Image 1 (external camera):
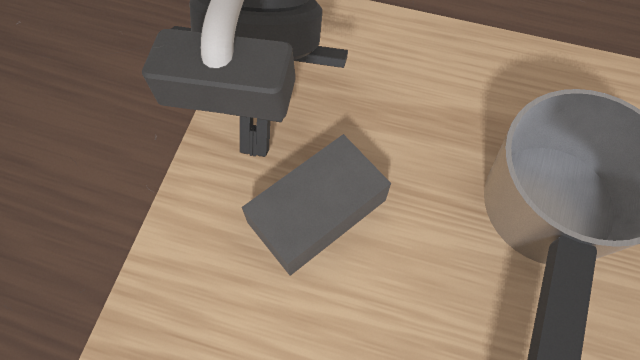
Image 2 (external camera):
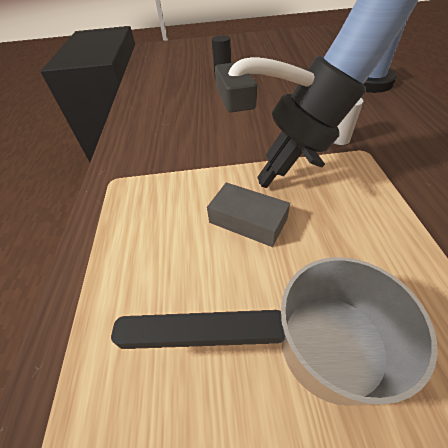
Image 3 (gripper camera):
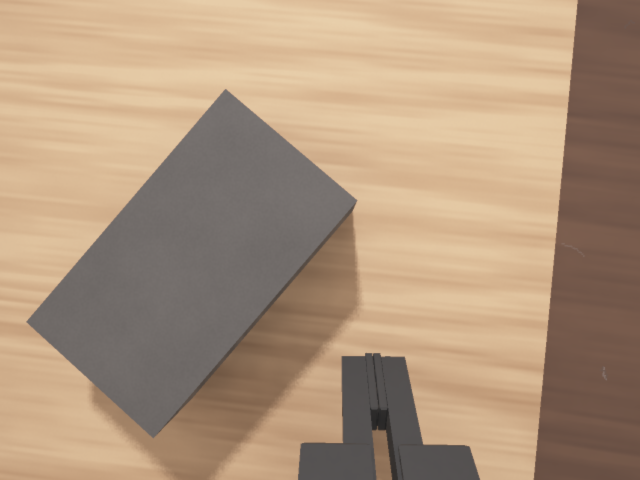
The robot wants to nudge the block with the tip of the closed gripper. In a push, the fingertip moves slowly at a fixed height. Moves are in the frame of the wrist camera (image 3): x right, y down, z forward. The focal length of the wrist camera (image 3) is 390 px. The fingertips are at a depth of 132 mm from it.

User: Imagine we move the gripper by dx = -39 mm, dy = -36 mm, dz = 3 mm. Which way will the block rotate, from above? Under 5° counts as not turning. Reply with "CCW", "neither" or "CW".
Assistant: CCW
